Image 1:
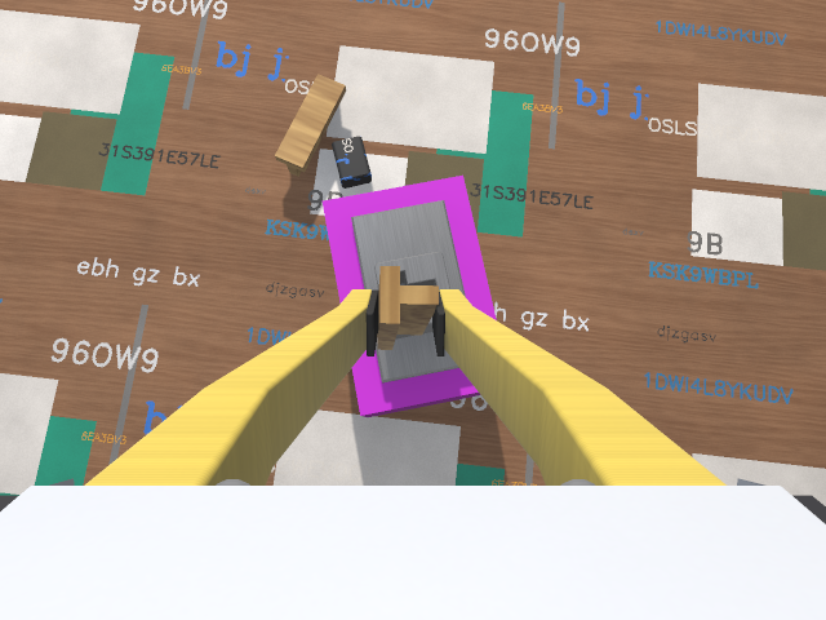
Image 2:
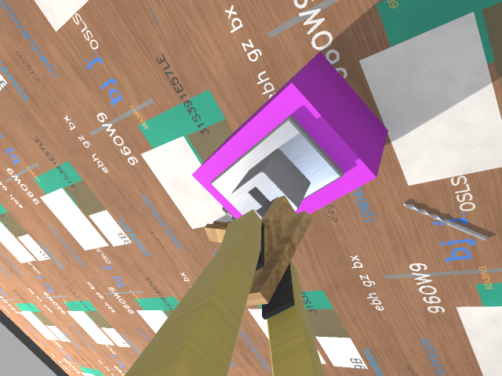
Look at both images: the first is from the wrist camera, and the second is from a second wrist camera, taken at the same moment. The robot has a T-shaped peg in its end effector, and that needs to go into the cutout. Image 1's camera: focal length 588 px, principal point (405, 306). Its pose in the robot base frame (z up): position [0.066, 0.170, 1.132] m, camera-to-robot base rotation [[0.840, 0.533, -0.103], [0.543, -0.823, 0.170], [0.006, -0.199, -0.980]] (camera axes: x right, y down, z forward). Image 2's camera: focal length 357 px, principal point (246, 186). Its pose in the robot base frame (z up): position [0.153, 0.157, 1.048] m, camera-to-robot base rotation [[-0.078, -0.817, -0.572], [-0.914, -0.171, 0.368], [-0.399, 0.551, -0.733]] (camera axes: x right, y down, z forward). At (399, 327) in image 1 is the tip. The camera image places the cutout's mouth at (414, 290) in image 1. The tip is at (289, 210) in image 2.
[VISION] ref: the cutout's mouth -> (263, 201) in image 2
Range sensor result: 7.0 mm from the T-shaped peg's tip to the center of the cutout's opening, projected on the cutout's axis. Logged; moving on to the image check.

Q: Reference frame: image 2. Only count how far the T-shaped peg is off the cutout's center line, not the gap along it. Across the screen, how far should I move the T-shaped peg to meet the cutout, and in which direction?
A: 13 mm to the left

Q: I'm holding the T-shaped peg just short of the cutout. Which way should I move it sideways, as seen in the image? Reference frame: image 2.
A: Left.

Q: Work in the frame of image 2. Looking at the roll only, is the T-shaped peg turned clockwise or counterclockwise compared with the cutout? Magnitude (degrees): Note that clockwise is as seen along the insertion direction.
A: 11° clockwise

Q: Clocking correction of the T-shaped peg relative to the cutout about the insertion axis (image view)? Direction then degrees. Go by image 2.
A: CCW 11 deg

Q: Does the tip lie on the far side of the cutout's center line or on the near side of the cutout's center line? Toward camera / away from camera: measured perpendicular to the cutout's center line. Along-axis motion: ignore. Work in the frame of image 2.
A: near side

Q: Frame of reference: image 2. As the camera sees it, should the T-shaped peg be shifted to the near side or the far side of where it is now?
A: the far side
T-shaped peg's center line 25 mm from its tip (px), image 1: (403, 313)
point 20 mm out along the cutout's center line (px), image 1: (416, 277)
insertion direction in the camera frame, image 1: [-0.01, 0.20, 0.98]
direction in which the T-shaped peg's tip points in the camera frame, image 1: [-0.06, 0.21, 0.98]
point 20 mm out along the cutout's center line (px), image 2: (247, 226)
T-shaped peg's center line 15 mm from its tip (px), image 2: (277, 229)
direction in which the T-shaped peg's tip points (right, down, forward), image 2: [0.44, -0.51, 0.74]
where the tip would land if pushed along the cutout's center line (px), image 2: (293, 201)
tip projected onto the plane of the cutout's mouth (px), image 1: (399, 330)
